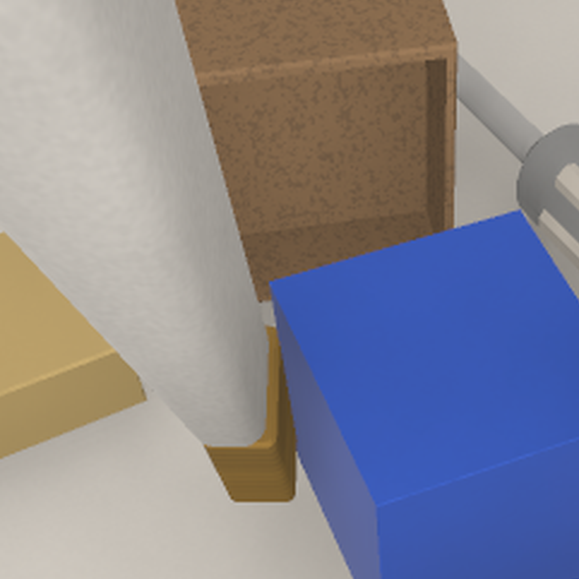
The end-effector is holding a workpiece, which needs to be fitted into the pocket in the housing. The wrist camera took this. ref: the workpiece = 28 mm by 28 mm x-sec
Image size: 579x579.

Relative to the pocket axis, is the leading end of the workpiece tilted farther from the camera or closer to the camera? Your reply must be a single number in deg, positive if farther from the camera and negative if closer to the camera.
-4
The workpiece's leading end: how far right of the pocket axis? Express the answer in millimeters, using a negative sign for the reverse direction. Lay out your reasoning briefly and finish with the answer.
Leading end at (399, 342), pocket at (328, 190)
Gap along the axis ≈ 26.8 mm
Pushed straight in, it lands at (361, 191)
Its miss has a component of 31.6 px right
Scale that way ≈ 7.88 px/mm
Offset = 31.6 / 7.88 = 4.0 mm
Answer: 4.0
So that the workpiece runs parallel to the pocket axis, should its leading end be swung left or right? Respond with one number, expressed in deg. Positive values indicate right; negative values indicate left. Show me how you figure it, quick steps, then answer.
Leading end at (399, 342)
20 mm back along its center line: (468, 472)
If it were straight, that would be at (432, 477)
The difference has a component of 36.5 px right
At about 9.32 px/mm, that's 36.5 / 9.32 = 3.9 mm
Its back end leans asin(3.9 / 20) = 11° that way, so its leading end points left
Answer: 11
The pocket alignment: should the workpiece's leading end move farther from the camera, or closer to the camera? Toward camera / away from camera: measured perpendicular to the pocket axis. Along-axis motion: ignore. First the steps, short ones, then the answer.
Leading end at (399, 342), pocket at (328, 190)
Gap along the axis ≈ 26.8 mm
Pushed straight in, it lands at (361, 191)
Its miss has a component of 9.6 px farther from the camera
Scale that way ≈ 6.97 px/mm
Offset = 9.6 / 6.97 = 1.4 mm
Answer: Closer
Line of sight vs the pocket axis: 37 degrees
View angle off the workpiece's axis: 49 degrees
